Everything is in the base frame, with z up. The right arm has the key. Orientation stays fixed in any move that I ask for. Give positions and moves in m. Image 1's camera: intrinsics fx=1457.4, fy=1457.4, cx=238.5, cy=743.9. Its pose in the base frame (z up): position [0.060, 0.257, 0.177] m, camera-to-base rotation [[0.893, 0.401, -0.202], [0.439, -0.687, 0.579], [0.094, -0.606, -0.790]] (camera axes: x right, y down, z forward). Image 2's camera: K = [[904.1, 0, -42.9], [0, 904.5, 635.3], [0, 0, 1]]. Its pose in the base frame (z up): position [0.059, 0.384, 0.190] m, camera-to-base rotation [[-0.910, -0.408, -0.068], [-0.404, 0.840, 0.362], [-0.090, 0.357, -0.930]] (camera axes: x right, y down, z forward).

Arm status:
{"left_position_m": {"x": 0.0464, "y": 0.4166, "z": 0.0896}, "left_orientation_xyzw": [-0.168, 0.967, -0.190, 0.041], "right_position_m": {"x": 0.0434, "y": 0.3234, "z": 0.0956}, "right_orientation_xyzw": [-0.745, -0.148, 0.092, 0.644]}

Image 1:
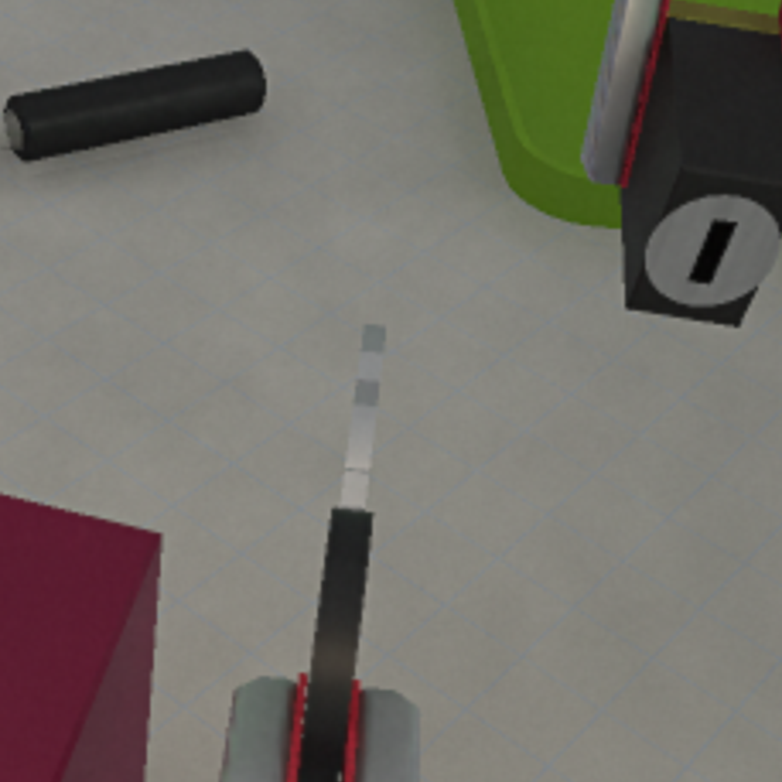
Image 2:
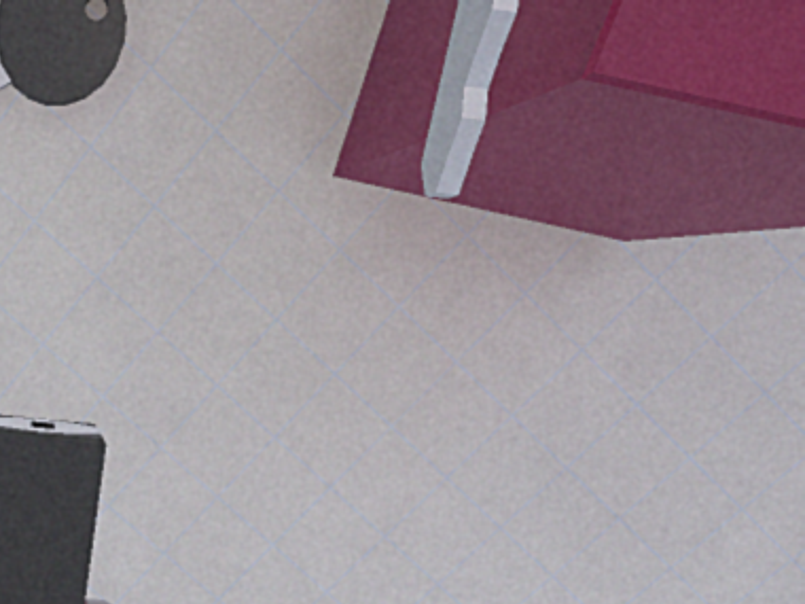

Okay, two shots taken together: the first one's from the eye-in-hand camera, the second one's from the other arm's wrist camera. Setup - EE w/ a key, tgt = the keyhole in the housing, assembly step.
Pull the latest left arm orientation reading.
[-0.168, 0.967, -0.190, 0.041]
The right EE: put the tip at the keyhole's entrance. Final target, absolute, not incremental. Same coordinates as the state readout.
{"x": 0.0668, "y": 0.3565, "z": 0.0943}
